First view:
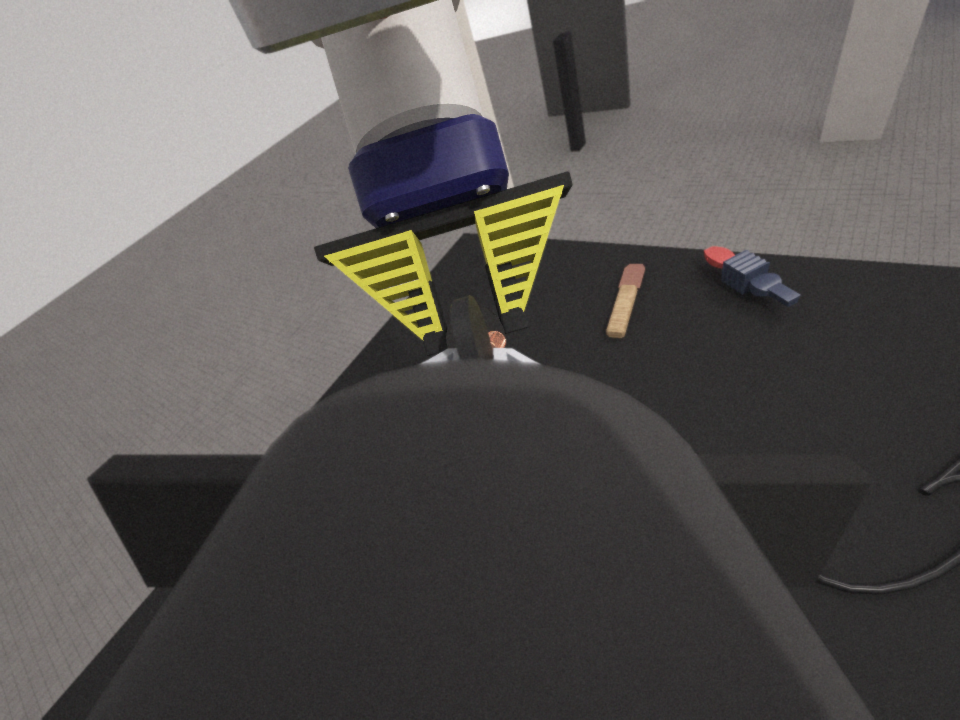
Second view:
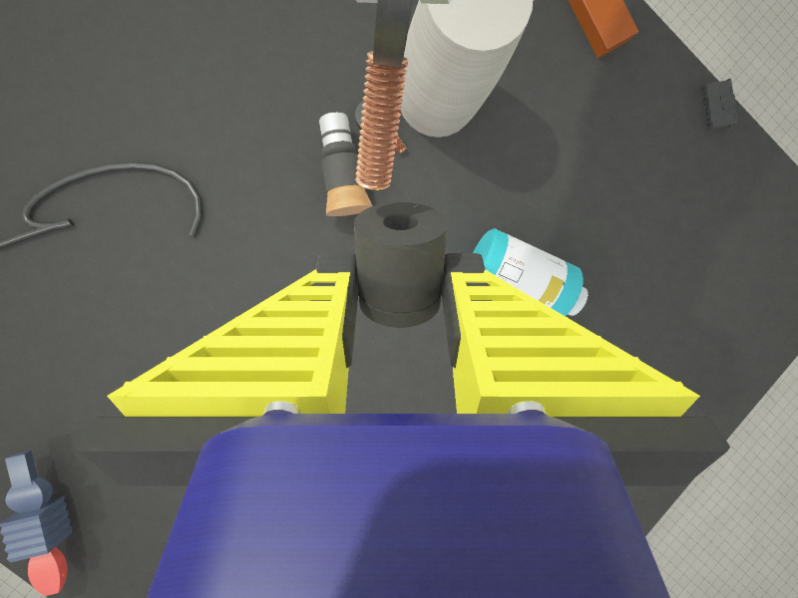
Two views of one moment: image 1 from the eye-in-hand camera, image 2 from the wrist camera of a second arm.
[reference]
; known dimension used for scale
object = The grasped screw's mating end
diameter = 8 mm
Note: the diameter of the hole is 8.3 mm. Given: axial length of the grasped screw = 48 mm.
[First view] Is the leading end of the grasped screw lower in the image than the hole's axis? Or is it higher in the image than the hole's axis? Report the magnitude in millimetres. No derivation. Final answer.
lower, 0.2 mm
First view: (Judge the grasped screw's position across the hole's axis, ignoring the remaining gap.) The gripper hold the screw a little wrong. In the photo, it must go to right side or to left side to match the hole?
Left side
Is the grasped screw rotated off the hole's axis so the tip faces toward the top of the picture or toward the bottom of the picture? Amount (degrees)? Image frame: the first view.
up, 1 degree
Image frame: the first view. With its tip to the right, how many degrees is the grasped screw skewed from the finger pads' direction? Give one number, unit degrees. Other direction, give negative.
8
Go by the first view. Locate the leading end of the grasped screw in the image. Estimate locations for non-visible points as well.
[494, 341]
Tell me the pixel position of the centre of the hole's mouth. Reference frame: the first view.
[475, 338]
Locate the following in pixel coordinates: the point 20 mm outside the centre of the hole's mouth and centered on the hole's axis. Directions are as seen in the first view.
[475, 345]
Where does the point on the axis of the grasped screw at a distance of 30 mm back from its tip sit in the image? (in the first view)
[482, 356]
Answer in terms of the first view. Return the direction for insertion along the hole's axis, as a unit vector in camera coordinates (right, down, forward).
[-0.01, -0.17, 0.99]
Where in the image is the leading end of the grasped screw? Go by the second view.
[372, 182]
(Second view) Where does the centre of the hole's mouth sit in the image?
[400, 221]
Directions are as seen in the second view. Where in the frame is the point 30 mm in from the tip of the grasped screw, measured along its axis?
[392, 22]
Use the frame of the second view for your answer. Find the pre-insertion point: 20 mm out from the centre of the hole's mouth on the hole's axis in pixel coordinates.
[401, 132]
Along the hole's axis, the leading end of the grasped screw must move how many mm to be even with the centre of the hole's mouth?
8.6 mm
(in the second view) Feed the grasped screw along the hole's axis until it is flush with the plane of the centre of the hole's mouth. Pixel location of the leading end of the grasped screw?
[374, 217]
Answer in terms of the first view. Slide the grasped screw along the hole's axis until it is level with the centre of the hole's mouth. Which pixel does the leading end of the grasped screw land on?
[493, 338]
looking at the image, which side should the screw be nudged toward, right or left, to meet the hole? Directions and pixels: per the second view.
right
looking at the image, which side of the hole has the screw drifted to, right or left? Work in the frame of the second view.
left
